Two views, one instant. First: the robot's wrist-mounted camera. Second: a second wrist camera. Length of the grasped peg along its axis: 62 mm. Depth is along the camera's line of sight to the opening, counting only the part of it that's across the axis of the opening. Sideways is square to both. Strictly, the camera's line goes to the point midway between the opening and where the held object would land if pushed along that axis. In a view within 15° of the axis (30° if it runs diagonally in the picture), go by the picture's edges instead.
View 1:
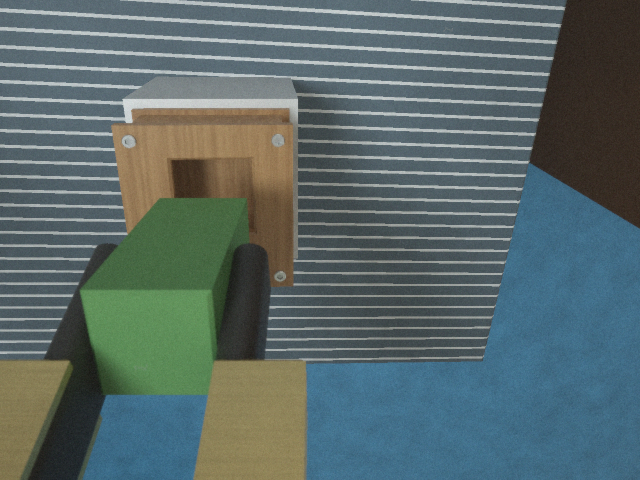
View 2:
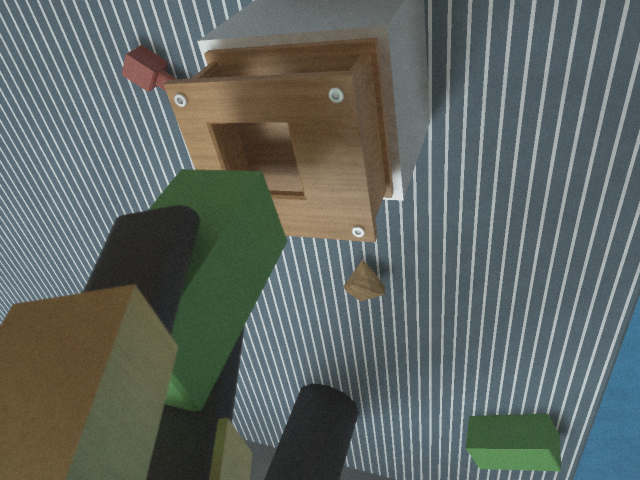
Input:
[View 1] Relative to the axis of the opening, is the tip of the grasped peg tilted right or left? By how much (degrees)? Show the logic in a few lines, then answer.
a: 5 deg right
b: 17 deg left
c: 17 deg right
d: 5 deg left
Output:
Tip at [207, 236]
50 mm back along its center line: [166, 319]
If it were straight, that would be at [186, 322]
The difference has a component of 19.6 px left
At about 4.18 px/mm, that's 19.6 / 4.18 = 4.7 mm
Its back end leans asin(4.7 / 50) = 5° that way, so its tip points right
Final answer: a

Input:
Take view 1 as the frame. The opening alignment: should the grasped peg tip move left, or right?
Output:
left

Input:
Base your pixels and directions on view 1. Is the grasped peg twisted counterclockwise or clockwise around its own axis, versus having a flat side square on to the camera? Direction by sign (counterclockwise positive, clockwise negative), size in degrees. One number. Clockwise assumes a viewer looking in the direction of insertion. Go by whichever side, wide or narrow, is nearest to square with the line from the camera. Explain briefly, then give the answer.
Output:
Across its tip, its midline runs from [168, 236] to [246, 236]
Square to the camera, that would run from [170, 219] to [243, 253]
So it's rolled about 28° counterclockwise
Final answer: 28

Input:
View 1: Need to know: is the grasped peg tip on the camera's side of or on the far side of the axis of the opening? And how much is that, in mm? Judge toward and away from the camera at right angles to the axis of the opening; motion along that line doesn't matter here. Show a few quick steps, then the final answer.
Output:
View 1: tip at [207, 236], opening at [213, 198]
View 2: tip at [237, 203], opening at [257, 161]
Let g be the gap along the axis, d the offset away from view 1's camera, and s the offset to the right in view 1
s ≈ 1.3 mm
In view 1 it looks 13.2 mm out along the axis: 0.36 g + 0.93 d - 0.01 s = 13.2
In view 2 it looks 14.5 mm out along the axis: 0.66 g - 0.36 d - 0.66 s = 14.5
Solving: g = 25.6 mm, d = 4.3 mm
Final answer: far side, 4.3 mm
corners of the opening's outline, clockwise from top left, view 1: [169, 160], [251, 159], [254, 232], [177, 234]
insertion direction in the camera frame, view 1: [-0.09, -0.40, 0.91]
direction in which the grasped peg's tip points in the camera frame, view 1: [0.00, -0.39, 0.92]
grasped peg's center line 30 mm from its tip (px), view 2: [191, 274]
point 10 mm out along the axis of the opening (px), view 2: [245, 177]
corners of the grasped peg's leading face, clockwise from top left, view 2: [186, 169], [261, 171], [285, 236], [216, 231]
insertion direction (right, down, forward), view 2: [0.32, -0.62, 0.72]
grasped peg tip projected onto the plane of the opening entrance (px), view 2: [268, 162]
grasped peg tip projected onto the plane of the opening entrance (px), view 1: [214, 208]
